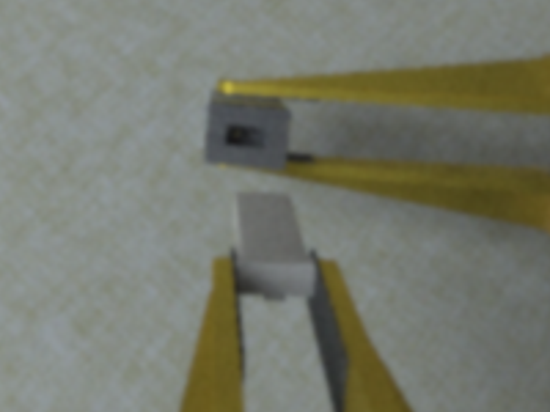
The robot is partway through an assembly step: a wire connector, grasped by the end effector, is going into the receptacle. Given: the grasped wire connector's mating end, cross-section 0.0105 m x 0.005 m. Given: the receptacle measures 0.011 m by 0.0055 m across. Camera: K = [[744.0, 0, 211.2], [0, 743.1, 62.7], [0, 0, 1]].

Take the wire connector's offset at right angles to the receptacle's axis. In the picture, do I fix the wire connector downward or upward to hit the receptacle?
Fix it upward in the picture.

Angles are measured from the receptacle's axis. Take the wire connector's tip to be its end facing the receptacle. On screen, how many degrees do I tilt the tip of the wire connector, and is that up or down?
9°, down

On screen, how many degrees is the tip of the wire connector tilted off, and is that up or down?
9°, up

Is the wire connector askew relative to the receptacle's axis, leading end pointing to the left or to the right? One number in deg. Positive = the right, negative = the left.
0

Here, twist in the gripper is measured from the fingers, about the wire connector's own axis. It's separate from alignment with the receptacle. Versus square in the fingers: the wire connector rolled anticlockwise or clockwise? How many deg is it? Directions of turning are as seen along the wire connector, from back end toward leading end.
0 degrees

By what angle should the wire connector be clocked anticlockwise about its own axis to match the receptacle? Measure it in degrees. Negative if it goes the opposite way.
-4

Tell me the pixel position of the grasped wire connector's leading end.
(261, 204)

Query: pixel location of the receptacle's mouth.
(247, 136)

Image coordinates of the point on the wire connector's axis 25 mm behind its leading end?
(273, 270)

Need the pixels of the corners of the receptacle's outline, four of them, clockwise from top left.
(226, 124), (269, 128), (267, 149), (224, 145)

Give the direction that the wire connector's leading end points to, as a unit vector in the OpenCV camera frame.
[-0.02, -0.23, 0.97]

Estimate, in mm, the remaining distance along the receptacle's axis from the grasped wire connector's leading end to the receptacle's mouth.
Hard to tell from nearly end-on: about 47 to 67 mm. A side view would help.

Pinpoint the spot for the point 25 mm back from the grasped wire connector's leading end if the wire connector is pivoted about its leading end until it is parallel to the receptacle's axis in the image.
(274, 246)

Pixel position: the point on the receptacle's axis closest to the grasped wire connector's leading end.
(264, 183)

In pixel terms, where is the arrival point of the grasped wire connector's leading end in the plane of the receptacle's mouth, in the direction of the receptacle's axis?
(244, 152)

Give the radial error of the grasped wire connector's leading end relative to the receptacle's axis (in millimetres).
4.0 mm

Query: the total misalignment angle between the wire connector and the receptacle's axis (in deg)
9 degrees
